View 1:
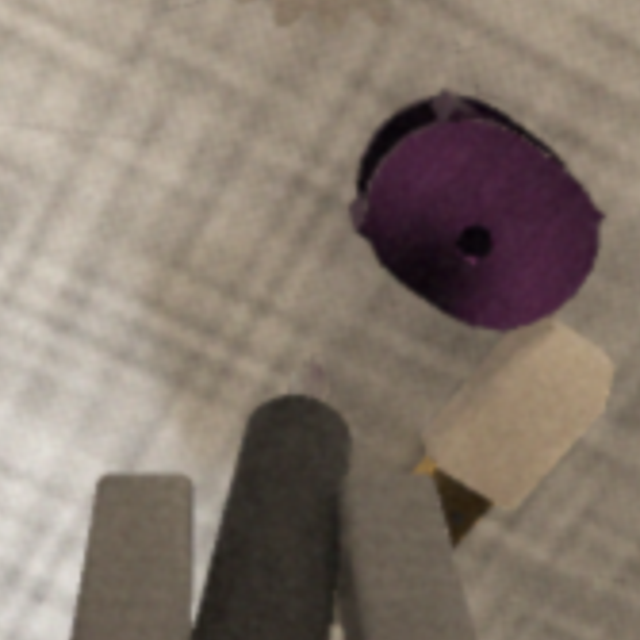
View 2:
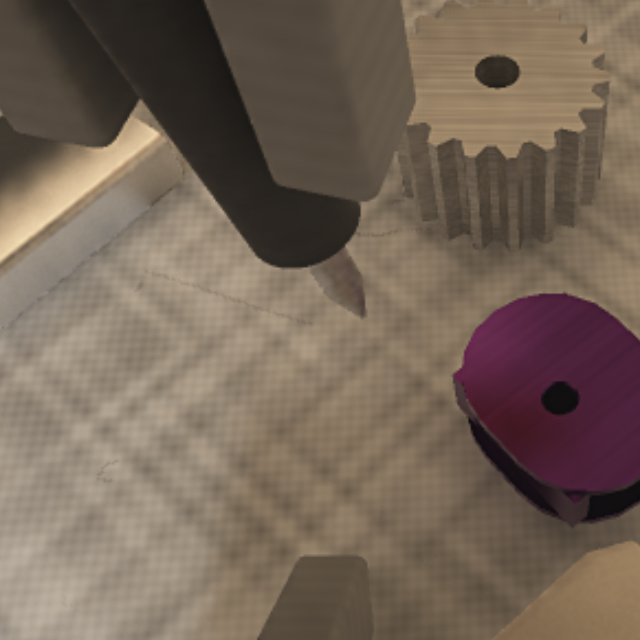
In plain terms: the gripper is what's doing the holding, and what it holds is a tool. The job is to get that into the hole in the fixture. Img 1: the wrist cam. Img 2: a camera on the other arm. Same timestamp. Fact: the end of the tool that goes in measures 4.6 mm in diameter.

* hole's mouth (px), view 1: (474, 243)
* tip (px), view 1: (313, 356)
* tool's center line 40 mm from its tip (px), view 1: (274, 567)
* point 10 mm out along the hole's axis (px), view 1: (489, 272)
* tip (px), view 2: (363, 316)
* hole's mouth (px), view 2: (560, 397)
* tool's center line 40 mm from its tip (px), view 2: (205, 62)
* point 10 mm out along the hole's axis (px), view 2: (562, 364)
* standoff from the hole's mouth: 0.022 m
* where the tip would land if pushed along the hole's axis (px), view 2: (389, 399)
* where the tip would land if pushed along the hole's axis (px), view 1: (302, 282)

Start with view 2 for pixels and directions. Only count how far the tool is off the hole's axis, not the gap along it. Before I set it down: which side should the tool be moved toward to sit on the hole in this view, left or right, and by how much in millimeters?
Right, 24 millimeters

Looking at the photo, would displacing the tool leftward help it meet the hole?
No

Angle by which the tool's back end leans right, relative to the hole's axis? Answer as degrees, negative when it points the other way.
-9

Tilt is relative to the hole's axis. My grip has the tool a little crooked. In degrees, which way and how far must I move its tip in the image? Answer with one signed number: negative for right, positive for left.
9°

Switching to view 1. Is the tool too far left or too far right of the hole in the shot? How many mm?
Left, 24 mm

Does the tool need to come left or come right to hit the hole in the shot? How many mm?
Right, 24 mm
